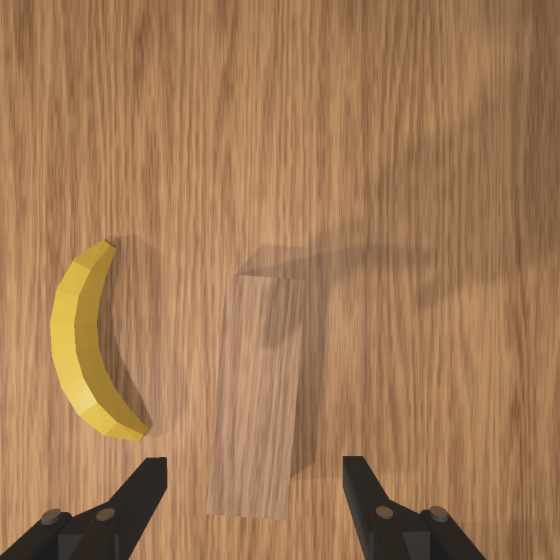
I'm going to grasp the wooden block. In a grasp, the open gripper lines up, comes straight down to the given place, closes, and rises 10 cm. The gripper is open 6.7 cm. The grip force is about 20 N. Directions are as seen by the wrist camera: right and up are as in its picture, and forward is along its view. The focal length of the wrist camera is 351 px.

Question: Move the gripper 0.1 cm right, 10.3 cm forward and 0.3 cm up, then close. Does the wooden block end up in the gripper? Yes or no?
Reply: Yes

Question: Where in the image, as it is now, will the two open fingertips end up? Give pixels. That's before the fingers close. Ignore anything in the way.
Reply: [217, 384] and [316, 384]

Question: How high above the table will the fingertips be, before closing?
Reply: 1.7 cm
